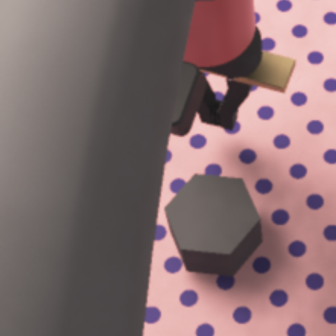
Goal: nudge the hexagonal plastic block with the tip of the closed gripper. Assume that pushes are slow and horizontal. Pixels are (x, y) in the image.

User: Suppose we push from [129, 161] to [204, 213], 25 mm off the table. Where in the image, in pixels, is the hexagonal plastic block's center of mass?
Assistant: [214, 225]

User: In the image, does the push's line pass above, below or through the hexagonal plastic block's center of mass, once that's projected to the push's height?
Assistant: Through it

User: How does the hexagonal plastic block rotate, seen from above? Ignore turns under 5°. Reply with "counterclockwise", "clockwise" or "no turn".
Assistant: no turn
